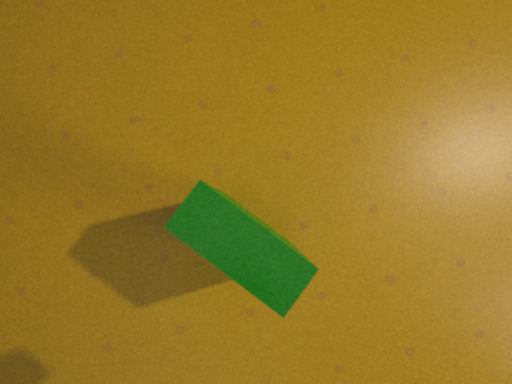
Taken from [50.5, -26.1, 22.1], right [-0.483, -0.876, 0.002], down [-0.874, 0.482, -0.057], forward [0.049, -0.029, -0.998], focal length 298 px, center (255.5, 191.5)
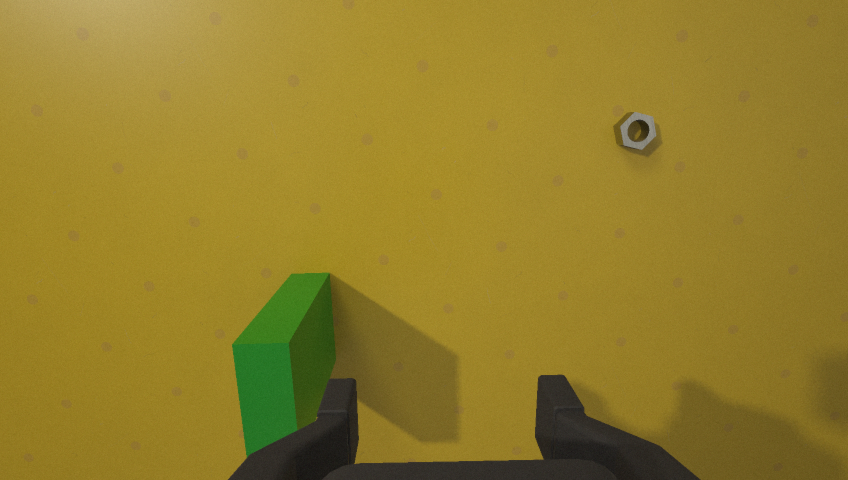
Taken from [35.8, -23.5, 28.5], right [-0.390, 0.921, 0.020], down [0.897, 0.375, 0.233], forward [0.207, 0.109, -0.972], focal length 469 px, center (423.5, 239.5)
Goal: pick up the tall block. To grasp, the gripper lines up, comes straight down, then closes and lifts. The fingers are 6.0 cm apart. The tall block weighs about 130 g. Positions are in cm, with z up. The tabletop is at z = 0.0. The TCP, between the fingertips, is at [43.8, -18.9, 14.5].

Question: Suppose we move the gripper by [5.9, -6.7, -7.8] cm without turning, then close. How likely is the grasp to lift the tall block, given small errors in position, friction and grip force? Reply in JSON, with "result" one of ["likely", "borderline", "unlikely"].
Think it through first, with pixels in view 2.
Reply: Open fingertips: [209, 371] and [328, 369]
Their height above the table: 6.7 cm
Way in: clear.
The fingers overlap it by 3.3 cm from their tips.
Width at the pads: 2.6 cm
Once gripped, the pads press on it head-on.
Weight: about 130 g
Center of mass: [295, 353], 0.0 cm horizontally from the middle of where it's gripped
The pads can hold that.
Answer: {"result": "likely"}

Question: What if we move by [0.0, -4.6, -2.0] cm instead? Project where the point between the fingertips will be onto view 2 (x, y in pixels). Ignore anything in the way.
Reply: [328, 335]

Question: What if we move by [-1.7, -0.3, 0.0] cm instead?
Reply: [460, 362]

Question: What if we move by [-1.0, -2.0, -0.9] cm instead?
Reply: [404, 352]

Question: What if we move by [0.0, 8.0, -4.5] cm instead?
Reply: [603, 410]
